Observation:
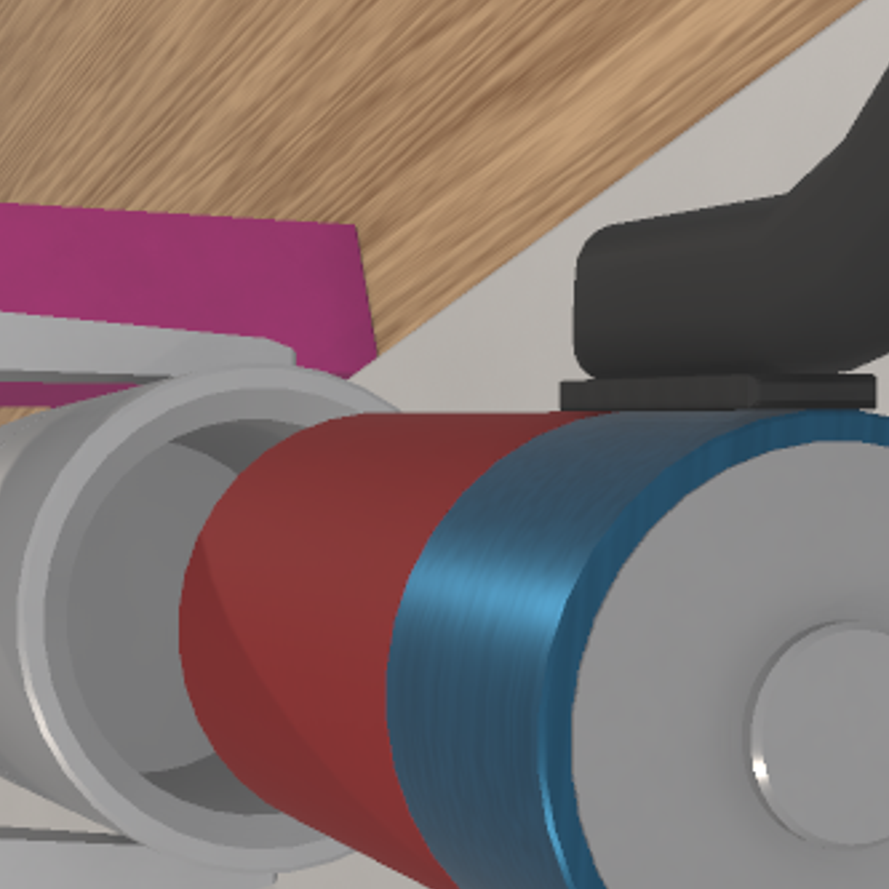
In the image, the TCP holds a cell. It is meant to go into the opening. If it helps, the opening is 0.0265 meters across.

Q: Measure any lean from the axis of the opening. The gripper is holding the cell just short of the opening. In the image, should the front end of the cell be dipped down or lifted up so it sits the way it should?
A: down

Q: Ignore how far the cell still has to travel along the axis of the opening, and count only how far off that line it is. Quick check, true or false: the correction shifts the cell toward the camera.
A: True

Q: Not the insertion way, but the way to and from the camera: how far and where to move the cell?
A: 3.1 mm closer to the camera
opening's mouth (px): [267, 617]
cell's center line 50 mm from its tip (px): [838, 732]
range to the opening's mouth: 15.0 cm
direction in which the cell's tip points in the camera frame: [-0.26, 0.00, 0.96]
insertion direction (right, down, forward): [-0.26, 0.06, 0.96]
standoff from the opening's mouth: 11.9 mm
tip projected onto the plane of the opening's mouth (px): [312, 617]
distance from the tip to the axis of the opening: 3.2 mm
